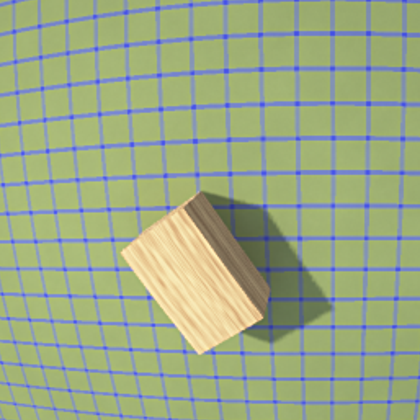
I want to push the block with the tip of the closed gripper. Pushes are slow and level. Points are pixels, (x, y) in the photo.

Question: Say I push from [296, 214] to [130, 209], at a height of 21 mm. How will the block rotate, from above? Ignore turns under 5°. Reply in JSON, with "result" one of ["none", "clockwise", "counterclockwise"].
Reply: {"result": "counterclockwise"}
